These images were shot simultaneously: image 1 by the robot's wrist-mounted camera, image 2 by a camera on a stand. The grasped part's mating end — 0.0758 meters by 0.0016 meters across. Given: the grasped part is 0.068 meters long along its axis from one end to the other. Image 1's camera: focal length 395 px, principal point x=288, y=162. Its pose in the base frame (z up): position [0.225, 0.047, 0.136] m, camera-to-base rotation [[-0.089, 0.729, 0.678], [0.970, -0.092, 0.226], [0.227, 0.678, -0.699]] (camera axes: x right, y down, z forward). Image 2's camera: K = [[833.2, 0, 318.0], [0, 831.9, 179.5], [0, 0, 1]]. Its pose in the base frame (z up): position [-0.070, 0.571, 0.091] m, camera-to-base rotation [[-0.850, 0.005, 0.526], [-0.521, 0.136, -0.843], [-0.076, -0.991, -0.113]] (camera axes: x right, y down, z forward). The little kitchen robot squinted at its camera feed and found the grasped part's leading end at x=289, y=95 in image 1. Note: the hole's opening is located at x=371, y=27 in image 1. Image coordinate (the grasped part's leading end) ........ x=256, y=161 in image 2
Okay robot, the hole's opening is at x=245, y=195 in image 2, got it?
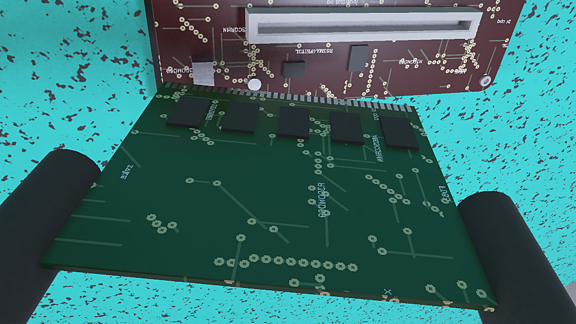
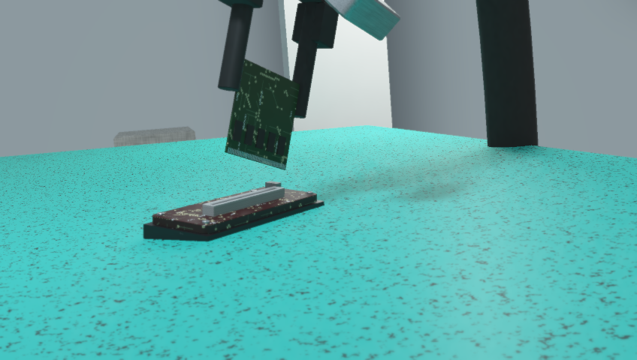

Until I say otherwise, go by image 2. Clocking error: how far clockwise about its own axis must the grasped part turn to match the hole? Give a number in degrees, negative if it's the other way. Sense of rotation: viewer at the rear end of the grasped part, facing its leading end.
-1

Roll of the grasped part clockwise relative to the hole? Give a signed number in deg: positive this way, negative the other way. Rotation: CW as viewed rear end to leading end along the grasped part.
1

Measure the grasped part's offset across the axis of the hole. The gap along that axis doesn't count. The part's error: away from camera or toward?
Away from the camera.

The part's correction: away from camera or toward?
Toward the camera.

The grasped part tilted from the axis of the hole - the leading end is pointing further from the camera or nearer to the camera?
nearer

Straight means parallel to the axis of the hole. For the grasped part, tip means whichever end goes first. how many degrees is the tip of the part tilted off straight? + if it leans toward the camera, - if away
+14°

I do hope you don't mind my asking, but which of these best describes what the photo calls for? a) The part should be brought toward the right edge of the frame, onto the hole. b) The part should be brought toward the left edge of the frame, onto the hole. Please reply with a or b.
b
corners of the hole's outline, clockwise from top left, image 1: x=258, y=23, x=472, y=20, x=469, y=30, x=258, y=34
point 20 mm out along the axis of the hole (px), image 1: x=398, y=48
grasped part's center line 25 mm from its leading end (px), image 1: x=284, y=141
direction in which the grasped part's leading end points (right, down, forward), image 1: [0.05, -0.60, 0.80]
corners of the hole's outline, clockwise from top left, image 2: x=208, y=204, x=275, y=187, x=279, y=187, x=212, y=204
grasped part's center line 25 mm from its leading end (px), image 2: x=262, y=128
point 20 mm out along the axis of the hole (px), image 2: x=246, y=167
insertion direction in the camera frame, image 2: [-0.03, 0.98, 0.18]
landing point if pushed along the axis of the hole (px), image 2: x=256, y=186
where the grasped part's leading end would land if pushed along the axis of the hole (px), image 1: x=276, y=71

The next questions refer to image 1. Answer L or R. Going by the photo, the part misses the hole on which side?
L

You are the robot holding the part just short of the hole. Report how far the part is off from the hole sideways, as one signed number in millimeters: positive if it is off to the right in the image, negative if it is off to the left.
-33.1 mm
